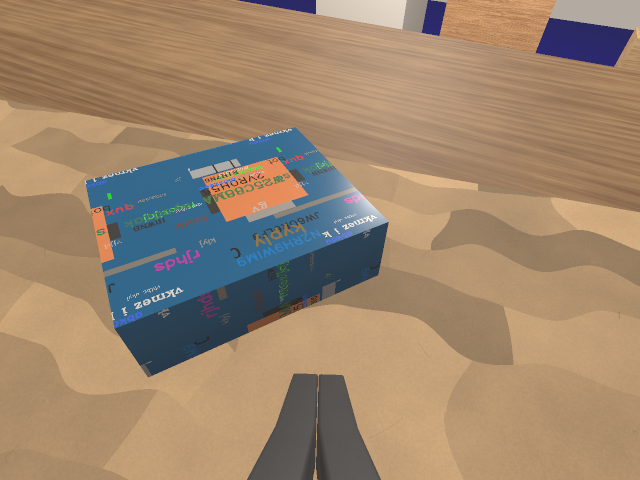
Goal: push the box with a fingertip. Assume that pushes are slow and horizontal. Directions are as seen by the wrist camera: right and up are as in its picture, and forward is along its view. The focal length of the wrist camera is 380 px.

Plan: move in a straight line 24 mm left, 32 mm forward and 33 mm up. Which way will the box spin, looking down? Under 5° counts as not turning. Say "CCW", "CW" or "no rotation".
no rotation
